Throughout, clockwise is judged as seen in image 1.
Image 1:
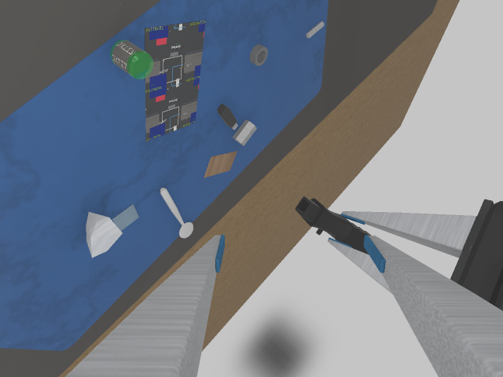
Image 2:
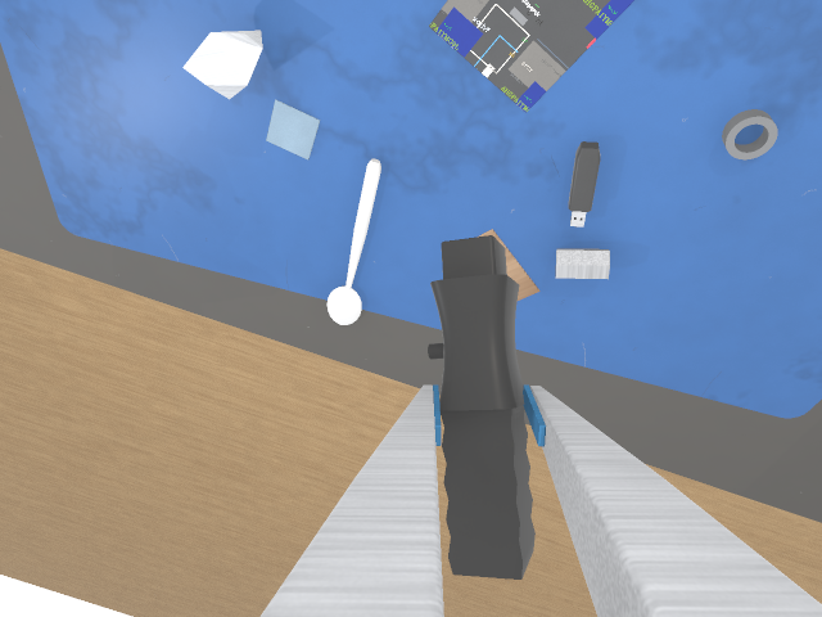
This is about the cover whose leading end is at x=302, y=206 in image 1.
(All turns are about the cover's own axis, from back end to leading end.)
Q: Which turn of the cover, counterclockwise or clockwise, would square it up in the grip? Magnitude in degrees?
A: 18° counterclockwise
